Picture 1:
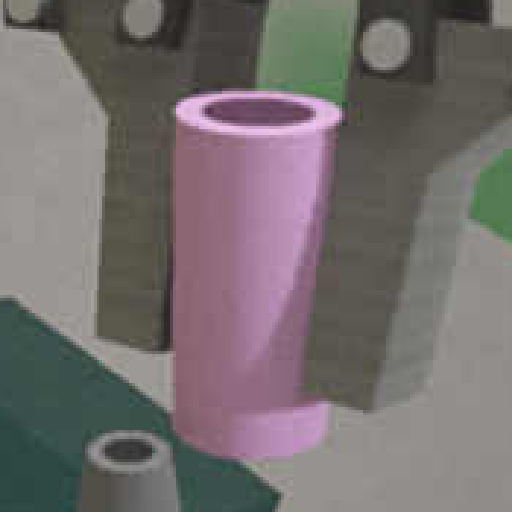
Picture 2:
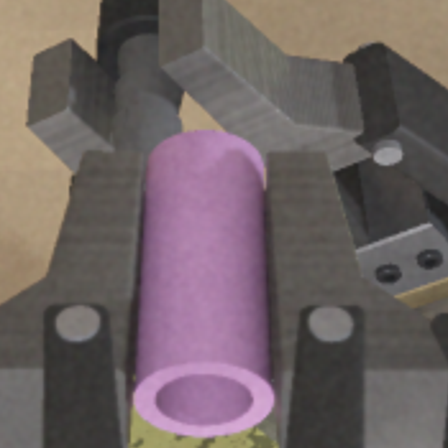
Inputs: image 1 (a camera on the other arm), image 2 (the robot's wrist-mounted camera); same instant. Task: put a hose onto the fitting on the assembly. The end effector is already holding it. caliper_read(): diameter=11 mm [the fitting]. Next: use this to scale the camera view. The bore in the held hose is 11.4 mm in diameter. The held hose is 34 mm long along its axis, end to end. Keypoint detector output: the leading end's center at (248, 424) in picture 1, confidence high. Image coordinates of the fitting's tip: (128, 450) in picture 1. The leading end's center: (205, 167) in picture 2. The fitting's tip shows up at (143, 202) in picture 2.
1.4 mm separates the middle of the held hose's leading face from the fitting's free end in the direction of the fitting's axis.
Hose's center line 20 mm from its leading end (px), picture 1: (253, 246)
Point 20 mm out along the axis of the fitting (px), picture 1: (128, 271)
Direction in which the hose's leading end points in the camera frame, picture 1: [0.00, 0.95, 0.31]
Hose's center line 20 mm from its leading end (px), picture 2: (204, 293)
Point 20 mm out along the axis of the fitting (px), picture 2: (136, 326)
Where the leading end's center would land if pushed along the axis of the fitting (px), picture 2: (205, 159)
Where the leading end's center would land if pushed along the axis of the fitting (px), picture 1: (247, 435)

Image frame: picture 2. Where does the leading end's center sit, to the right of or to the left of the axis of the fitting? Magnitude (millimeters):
8.6 mm right

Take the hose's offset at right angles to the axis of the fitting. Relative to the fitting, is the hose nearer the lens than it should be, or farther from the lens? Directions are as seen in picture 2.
Nearer

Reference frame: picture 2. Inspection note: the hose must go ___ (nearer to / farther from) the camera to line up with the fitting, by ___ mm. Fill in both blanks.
Farther from, 9.8 mm

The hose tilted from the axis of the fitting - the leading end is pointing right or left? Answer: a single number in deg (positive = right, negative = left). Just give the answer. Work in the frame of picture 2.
0
